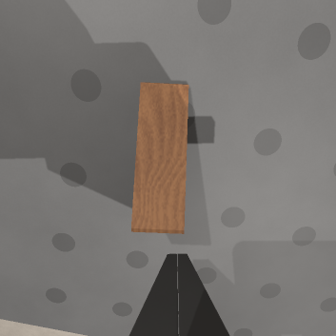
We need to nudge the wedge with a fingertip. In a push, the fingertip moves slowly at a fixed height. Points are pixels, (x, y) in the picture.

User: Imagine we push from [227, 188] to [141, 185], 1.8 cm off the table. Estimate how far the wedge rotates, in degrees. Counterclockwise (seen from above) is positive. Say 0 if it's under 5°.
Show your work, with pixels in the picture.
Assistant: In the picture, it goes mostly left.
The center of mass is at [161, 166].
The push's line passes below the center of mass.
Pushing left, below the center of mass, turns it clockwise.
Answer: -36
